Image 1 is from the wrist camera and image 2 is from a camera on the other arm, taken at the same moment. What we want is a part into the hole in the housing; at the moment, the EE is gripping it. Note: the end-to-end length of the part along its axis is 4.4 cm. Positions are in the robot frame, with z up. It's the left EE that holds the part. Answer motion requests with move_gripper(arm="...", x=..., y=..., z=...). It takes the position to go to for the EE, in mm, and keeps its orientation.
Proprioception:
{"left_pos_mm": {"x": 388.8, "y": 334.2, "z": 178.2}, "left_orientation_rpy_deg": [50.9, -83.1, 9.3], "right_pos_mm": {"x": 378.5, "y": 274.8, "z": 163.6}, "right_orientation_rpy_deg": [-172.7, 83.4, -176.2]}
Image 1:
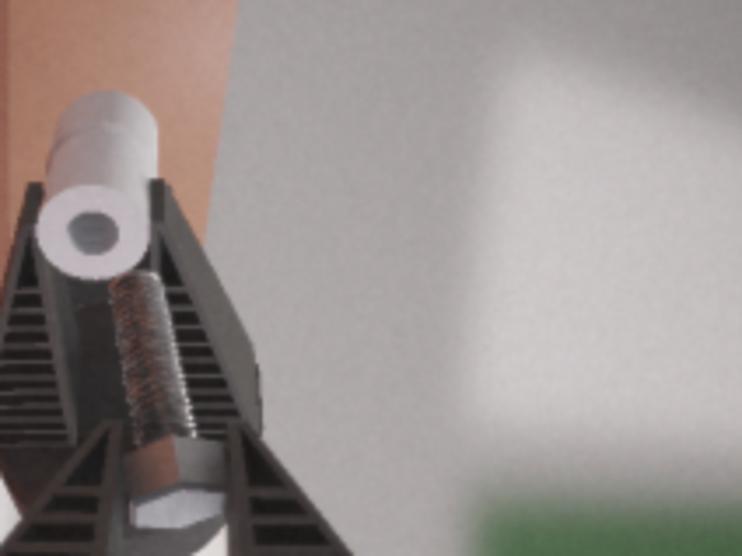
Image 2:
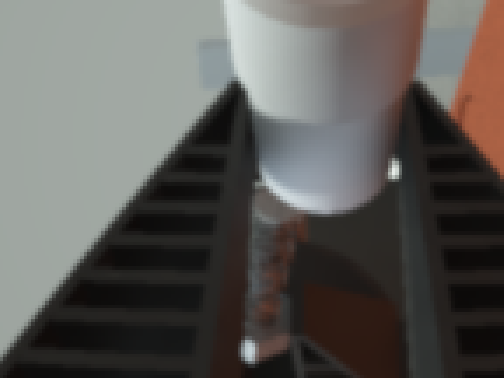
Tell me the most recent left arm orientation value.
[50.9, -83.1, 9.3]
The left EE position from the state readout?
{"x": 388.8, "y": 334.2, "z": 178.2}
